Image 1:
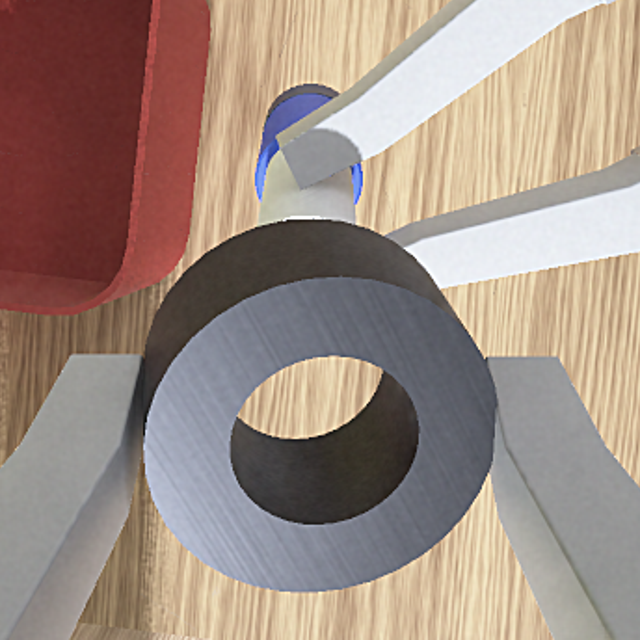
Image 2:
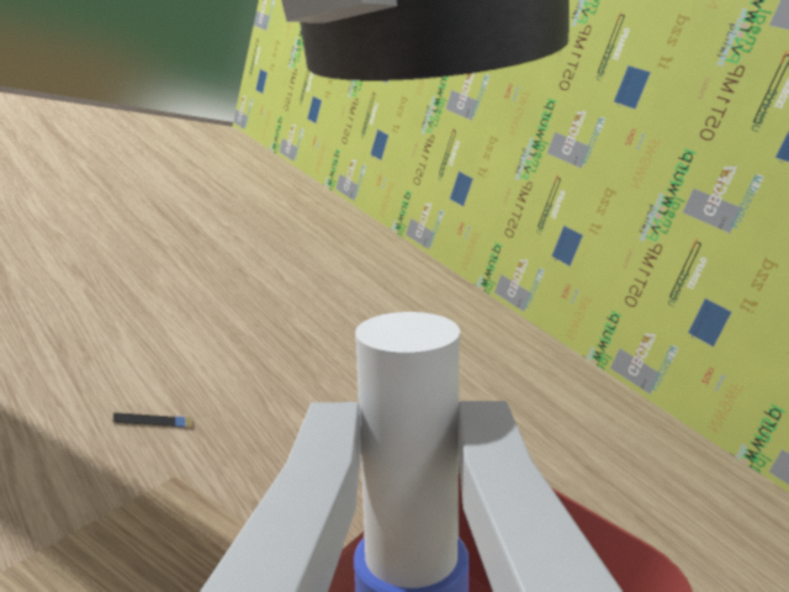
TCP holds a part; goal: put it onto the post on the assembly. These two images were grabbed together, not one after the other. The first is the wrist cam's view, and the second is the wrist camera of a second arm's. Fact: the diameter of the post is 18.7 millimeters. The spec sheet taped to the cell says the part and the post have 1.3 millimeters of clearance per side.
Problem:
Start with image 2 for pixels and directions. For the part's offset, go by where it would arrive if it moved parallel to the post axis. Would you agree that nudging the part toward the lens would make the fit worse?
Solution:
Yes
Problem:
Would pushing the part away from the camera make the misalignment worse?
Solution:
No
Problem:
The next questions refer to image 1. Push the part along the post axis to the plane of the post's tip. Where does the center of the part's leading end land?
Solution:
(306, 235)
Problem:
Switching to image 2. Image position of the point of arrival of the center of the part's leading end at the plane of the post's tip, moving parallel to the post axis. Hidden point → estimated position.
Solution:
(436, 336)
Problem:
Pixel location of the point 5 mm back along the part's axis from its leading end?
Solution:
(433, 18)
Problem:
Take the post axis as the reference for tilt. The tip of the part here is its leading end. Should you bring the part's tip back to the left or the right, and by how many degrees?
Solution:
The left, 4.4°
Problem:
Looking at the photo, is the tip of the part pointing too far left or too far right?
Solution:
It's pointing too far right.
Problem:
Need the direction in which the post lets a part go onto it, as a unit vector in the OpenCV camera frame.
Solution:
[0.02, 0.94, 0.34]
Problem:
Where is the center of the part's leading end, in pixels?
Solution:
(435, 52)
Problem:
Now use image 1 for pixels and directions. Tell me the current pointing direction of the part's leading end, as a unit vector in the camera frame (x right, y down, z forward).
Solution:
[-0.16, -0.32, 0.93]
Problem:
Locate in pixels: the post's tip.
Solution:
(305, 267)
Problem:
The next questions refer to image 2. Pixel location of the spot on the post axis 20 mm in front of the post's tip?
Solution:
(405, 221)
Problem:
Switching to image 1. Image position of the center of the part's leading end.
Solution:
(301, 365)
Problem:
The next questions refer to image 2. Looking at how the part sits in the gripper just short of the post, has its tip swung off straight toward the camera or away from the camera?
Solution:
Its tip has swung 8.3° away from the camera.
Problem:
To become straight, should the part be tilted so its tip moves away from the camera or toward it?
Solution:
It should be tilted so its tip moves toward the camera.
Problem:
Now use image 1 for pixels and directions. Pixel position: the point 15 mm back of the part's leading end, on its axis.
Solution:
(320, 427)
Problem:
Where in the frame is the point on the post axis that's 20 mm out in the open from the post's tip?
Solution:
(303, 316)
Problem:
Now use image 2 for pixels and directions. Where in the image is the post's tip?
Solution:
(407, 330)
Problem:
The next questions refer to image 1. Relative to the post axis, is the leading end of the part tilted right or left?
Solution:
Left
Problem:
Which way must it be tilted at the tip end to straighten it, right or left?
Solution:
right
